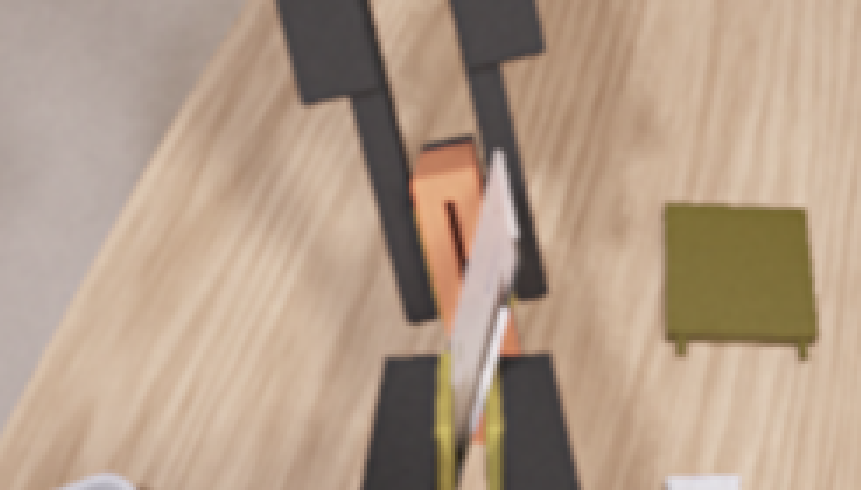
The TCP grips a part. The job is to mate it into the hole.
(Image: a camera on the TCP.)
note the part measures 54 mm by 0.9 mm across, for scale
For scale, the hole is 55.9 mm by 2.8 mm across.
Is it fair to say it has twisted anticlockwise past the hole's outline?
No

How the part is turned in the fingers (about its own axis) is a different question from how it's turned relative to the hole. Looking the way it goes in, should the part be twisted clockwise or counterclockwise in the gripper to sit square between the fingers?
It should be twisted counterclockwise in the gripper.

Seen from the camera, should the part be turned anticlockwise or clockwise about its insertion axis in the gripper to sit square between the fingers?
Anticlockwise

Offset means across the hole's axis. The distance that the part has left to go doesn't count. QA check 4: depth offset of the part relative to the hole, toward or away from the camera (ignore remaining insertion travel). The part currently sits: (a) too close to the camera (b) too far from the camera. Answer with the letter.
a

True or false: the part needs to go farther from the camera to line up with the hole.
True

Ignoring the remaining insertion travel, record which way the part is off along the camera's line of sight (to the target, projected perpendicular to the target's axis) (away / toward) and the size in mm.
Toward, 14.2 mm
